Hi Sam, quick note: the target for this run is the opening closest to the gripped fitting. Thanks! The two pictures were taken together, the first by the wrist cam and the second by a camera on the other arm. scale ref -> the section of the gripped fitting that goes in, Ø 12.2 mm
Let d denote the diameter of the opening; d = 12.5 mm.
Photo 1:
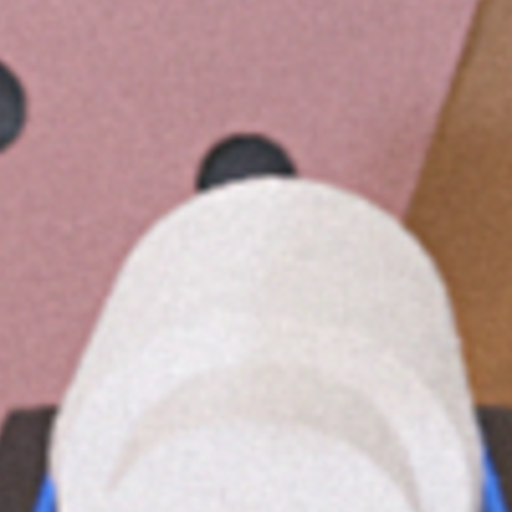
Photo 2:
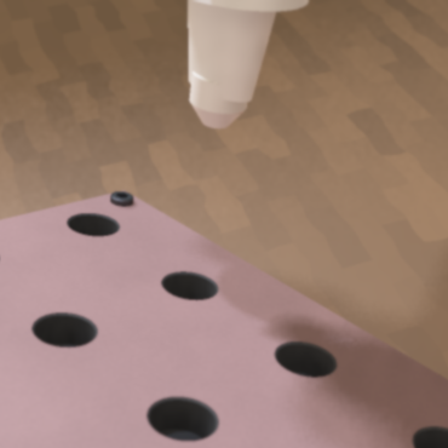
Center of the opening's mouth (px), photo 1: (247, 183)
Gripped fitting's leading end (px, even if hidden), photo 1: (288, 255)
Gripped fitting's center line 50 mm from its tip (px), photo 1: (268, 462)
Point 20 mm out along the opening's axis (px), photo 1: (244, 227)
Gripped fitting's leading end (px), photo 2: (215, 123)
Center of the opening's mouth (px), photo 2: (190, 285)
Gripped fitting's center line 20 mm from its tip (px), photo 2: (227, 29)
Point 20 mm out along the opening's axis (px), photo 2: (201, 206)
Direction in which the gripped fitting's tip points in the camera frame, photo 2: [-0.13, 0.82, 0.56]
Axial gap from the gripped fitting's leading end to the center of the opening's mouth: 37.1 mm
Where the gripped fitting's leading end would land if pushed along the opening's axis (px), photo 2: (193, 275)
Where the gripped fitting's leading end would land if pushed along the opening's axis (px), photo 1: (285, 168)
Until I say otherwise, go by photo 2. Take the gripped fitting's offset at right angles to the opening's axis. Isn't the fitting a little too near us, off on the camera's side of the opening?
No
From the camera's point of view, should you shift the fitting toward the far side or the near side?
The near side
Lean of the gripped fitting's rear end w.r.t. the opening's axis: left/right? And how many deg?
Left, 1°
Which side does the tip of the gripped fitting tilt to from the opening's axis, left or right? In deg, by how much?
Right, 1°
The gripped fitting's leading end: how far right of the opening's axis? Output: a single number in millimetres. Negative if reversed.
0.3
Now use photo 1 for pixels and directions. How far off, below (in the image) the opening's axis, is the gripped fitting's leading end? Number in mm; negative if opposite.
-2.0
